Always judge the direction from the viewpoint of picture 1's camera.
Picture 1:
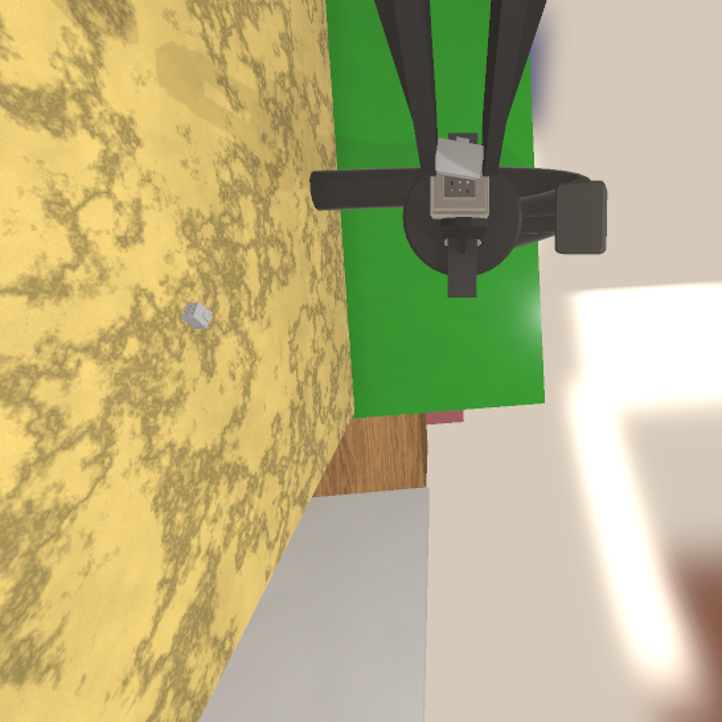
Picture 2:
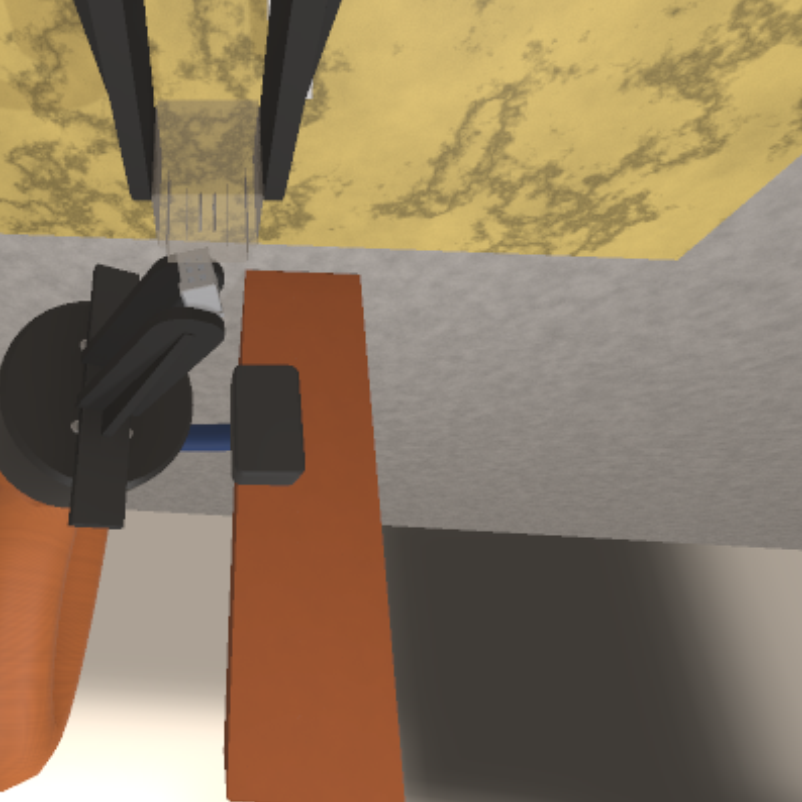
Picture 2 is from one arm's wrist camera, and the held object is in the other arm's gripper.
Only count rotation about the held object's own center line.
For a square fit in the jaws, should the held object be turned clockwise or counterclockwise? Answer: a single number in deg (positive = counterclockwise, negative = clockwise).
+9
